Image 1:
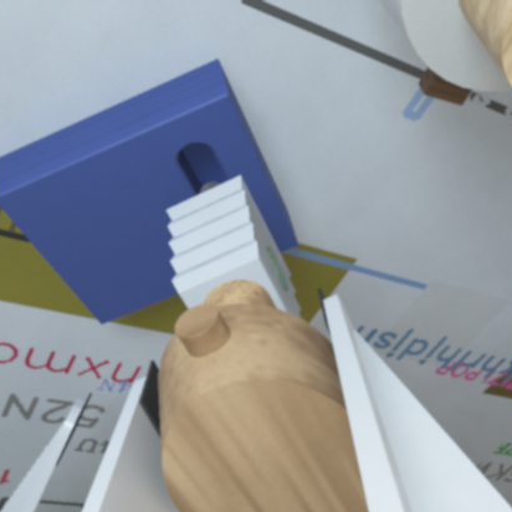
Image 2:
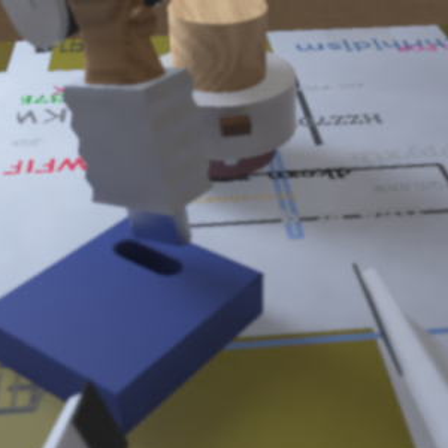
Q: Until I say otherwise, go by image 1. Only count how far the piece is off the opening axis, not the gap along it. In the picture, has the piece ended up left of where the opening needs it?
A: No

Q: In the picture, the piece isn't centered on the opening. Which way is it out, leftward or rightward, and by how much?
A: Rightward, 2.2 mm

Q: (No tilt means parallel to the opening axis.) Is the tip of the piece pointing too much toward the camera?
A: No

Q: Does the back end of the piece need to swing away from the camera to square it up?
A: Yes

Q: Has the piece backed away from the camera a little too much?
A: Yes

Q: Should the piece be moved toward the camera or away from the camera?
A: toward the camera
